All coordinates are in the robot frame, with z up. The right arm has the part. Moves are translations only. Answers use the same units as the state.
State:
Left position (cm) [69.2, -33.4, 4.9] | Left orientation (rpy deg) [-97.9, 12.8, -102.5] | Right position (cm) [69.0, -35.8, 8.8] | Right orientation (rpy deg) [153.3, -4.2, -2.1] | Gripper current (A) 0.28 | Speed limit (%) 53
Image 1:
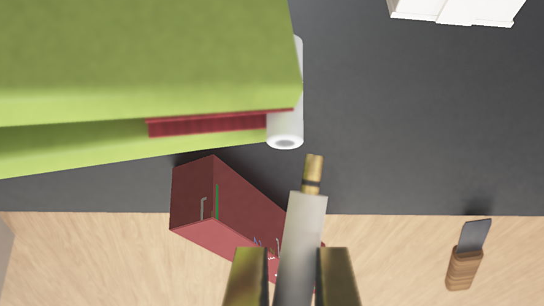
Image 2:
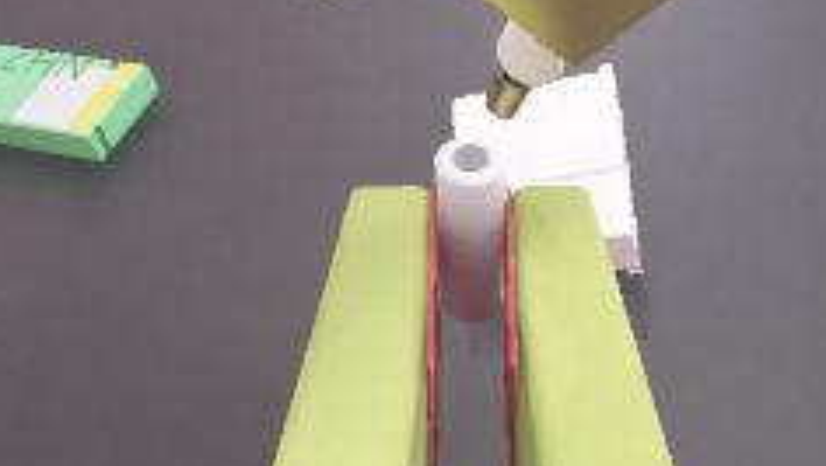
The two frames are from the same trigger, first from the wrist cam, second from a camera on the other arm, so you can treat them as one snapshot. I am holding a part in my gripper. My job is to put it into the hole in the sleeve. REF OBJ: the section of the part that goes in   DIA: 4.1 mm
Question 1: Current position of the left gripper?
[69.2, -33.4, 4.9]
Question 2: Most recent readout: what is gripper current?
0.28 A
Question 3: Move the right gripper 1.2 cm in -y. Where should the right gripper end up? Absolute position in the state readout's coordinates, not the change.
[69.0, -37.0, 8.8]
